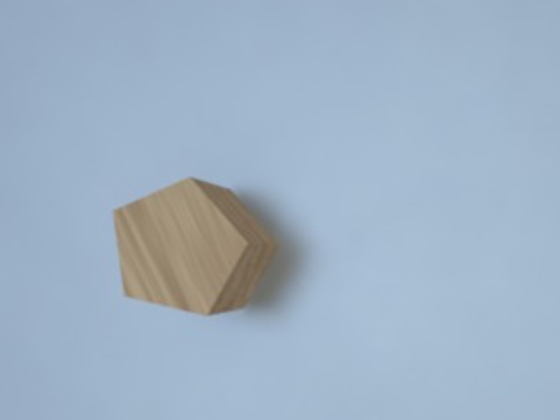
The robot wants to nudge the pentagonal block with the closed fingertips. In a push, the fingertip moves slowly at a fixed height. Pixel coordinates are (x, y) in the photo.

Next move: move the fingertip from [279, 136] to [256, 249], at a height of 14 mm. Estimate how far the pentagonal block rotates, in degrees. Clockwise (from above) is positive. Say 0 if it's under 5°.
28
